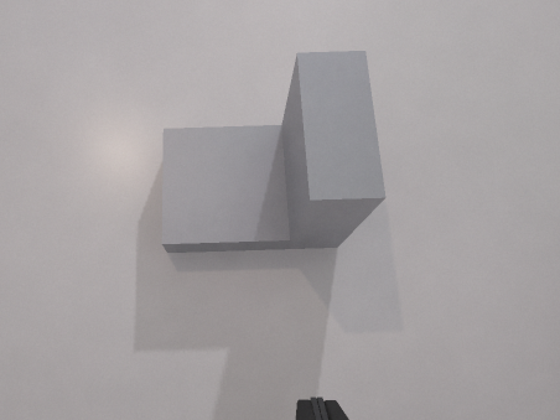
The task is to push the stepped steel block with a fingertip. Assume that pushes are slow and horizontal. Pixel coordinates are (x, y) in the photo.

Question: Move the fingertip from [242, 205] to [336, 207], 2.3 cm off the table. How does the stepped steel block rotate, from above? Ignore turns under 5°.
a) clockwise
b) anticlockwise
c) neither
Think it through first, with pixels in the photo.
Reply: In the photo, it goes mostly right.
The center of mass is at [283, 173].
The push's line passes below the center of mass.
Pushing right, below the center of mass, turns it counterclockwise.
Answer: b
